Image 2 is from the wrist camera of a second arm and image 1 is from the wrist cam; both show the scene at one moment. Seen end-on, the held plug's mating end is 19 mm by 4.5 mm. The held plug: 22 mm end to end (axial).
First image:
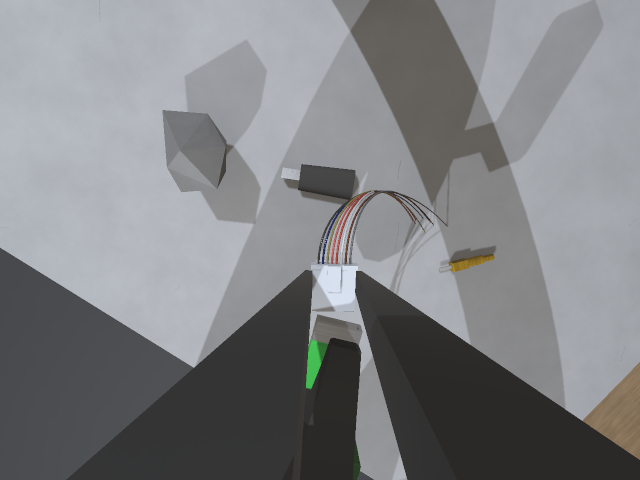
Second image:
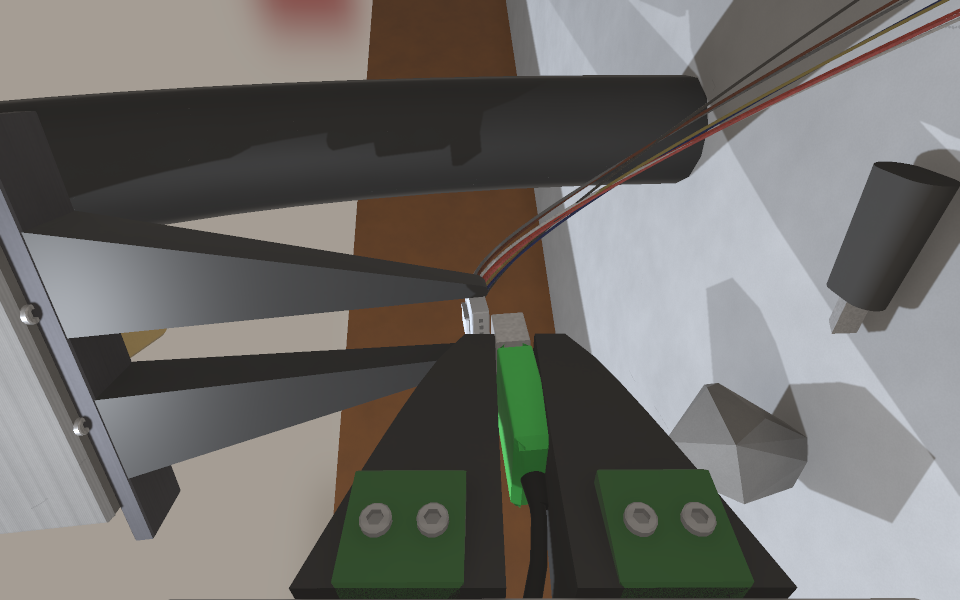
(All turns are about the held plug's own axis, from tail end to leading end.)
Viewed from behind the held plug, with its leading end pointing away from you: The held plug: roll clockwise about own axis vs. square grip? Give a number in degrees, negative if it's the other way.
0
